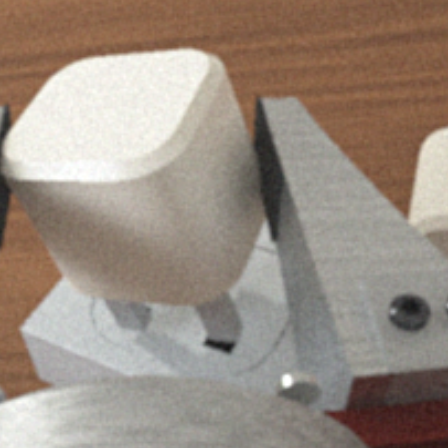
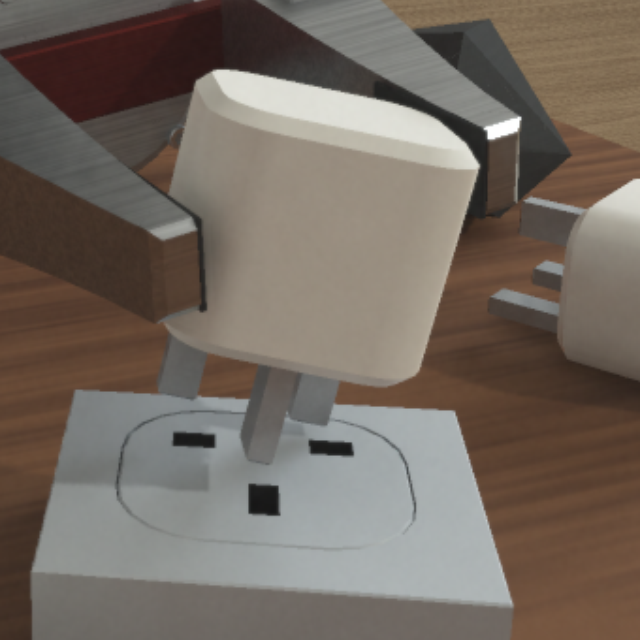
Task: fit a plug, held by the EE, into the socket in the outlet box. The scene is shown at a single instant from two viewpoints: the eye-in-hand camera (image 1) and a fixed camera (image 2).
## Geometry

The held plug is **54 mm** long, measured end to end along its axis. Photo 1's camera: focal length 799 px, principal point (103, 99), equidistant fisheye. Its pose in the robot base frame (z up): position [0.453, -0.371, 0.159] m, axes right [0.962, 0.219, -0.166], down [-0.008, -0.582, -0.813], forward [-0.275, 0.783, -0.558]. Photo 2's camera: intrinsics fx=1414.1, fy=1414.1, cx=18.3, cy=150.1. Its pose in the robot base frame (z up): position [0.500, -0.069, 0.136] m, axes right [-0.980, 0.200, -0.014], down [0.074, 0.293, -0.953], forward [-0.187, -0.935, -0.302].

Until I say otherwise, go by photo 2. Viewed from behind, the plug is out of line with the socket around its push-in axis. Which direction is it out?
Counterclockwise

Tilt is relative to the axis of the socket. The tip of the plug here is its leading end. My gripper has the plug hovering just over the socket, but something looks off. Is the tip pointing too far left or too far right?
Too far left.

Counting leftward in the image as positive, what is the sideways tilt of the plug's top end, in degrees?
-12°

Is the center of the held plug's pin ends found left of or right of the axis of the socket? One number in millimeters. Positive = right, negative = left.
-3

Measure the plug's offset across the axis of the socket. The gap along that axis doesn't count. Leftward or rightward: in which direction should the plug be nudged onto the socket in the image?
Rightward

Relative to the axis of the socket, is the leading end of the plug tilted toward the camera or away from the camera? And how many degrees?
6° toward

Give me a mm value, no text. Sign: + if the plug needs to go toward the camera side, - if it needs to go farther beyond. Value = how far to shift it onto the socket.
4

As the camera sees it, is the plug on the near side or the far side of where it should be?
the far side
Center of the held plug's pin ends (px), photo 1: (196, 295)
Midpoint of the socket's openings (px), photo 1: (196, 296)
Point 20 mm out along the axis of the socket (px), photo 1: (188, 234)
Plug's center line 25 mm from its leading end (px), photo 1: (158, 215)
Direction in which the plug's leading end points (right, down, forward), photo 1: [0.38, 0.78, 0.49]
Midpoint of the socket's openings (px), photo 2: (263, 474)
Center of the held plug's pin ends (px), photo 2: (248, 431)
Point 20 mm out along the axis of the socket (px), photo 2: (268, 357)
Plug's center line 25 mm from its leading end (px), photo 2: (287, 284)
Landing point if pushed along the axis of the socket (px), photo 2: (247, 461)
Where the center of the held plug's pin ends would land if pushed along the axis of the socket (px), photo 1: (198, 311)
